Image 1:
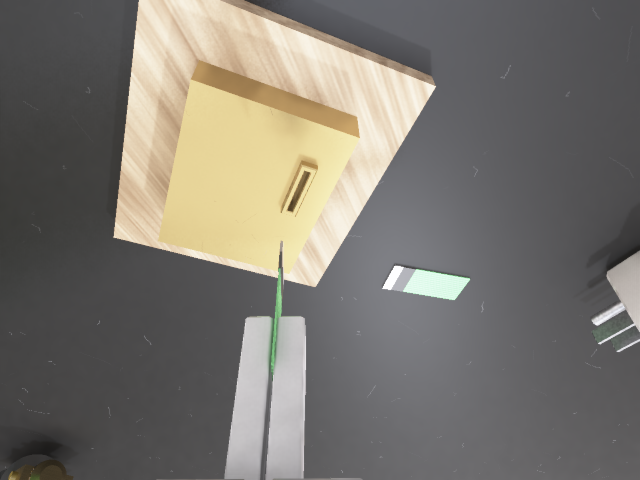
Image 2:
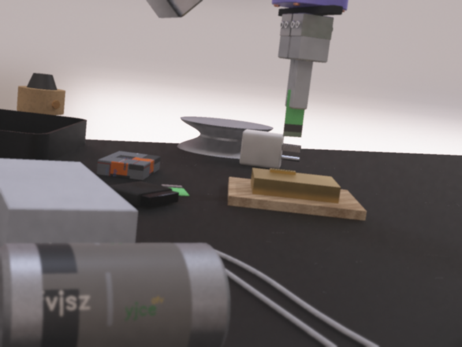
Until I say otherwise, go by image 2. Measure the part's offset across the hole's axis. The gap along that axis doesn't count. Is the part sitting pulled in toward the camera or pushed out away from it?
Pulled in toward the camera, 2 mm.

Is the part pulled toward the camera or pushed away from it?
pulled

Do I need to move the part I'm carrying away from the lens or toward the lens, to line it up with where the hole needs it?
I need to move it away from the lens.

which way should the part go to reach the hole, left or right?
left
